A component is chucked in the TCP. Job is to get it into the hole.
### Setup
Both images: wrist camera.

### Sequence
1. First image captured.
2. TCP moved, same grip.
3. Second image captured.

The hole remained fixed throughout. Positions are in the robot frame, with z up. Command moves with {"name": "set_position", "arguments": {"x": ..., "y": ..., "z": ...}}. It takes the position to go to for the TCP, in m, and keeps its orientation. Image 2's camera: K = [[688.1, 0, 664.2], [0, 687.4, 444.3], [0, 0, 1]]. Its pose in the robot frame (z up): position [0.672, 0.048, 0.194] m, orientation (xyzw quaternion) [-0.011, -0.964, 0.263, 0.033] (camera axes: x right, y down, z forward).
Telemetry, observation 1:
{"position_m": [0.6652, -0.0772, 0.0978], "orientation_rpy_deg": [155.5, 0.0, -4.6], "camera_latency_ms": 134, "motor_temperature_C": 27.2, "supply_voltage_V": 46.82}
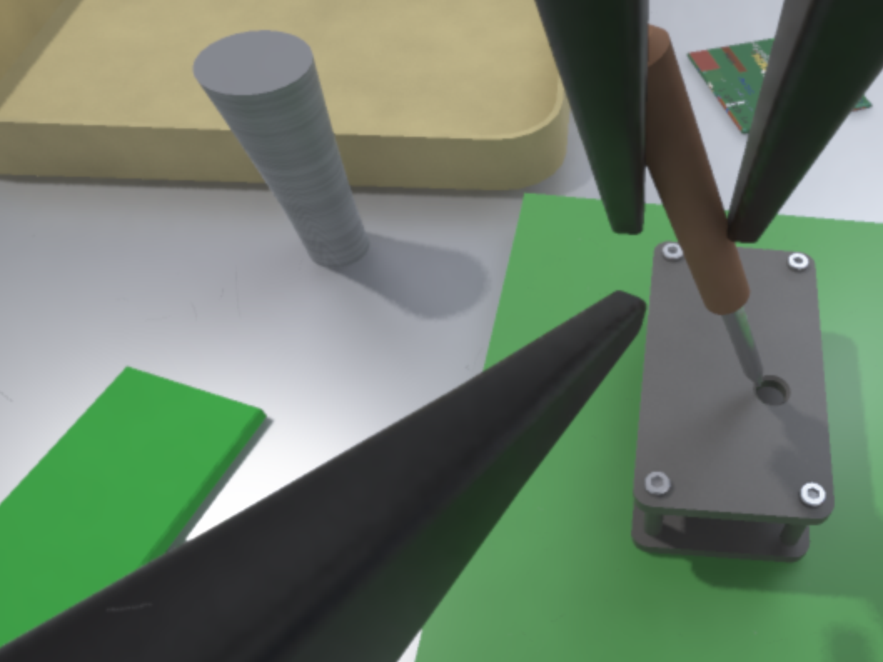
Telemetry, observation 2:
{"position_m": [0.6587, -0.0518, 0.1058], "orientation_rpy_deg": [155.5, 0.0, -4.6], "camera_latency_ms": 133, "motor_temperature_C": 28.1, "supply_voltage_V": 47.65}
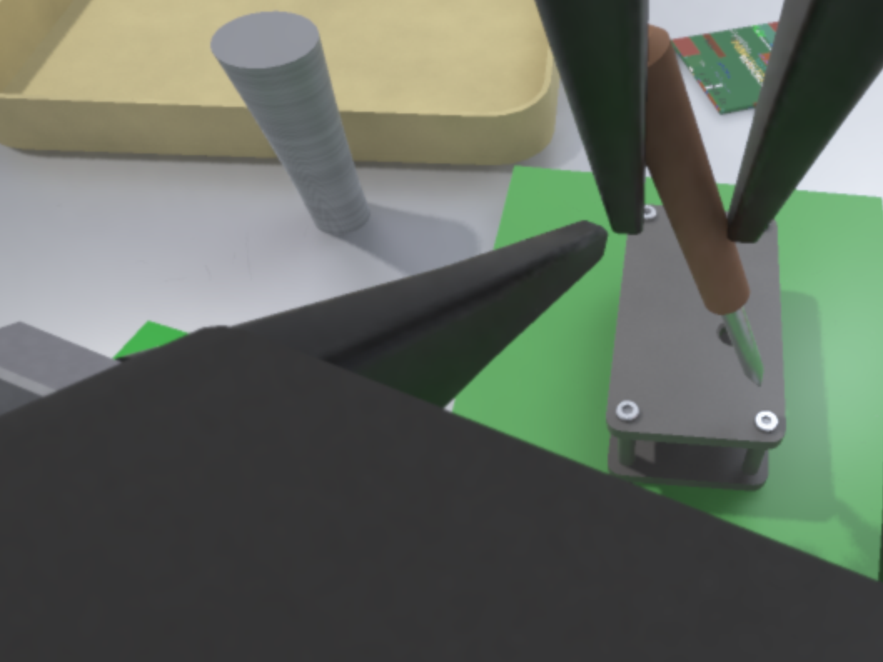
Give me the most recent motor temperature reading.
28.1 C
